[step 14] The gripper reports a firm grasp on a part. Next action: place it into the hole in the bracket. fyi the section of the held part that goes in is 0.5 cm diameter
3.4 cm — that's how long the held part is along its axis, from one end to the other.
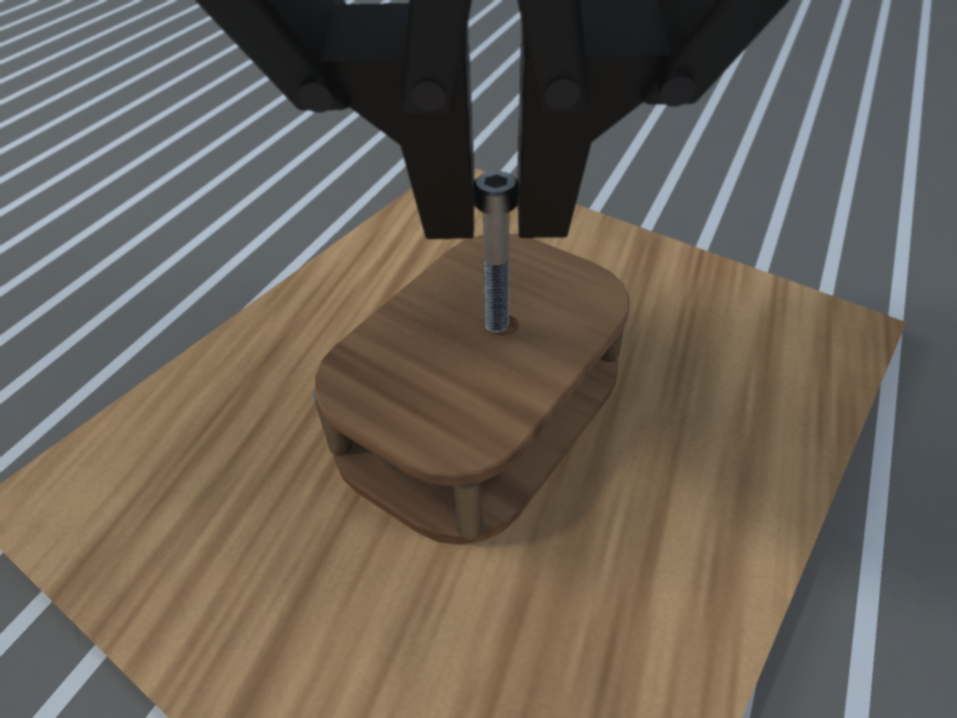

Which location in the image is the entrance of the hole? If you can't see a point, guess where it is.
[504, 324]
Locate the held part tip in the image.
[496, 324]
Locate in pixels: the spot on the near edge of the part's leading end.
[496, 333]
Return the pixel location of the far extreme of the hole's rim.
[504, 314]
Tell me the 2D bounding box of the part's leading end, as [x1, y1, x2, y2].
[485, 317, 508, 333]
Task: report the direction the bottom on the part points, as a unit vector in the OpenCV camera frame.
[0.02, 0.69, 0.72]
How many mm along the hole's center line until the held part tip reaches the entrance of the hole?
1 mm
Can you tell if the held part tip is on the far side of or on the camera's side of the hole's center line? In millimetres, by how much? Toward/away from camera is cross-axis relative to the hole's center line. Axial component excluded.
1 mm to the camera's side
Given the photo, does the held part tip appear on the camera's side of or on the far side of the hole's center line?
Camera's side
